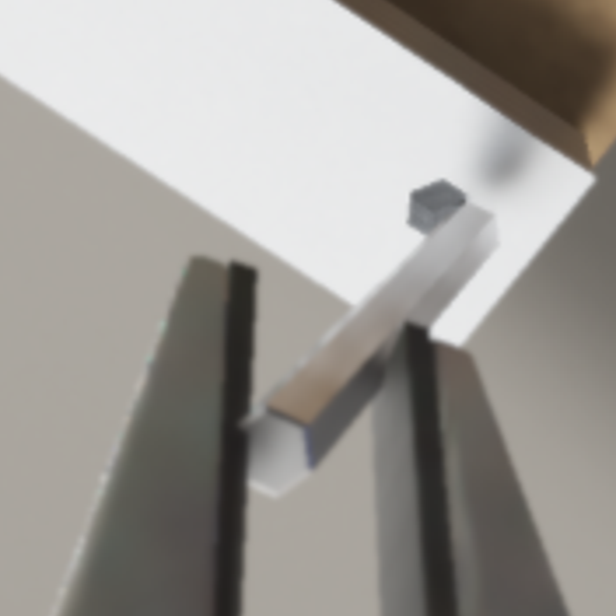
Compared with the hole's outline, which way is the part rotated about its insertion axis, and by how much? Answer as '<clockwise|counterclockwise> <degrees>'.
counterclockwise 15
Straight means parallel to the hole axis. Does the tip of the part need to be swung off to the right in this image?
No.
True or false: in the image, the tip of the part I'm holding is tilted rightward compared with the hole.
True
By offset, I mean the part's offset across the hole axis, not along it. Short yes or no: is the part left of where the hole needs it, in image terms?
No
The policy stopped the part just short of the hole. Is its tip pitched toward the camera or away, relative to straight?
Its tip is pitched away from the camera.
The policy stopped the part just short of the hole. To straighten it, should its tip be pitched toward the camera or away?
Its tip should be pitched toward the camera.
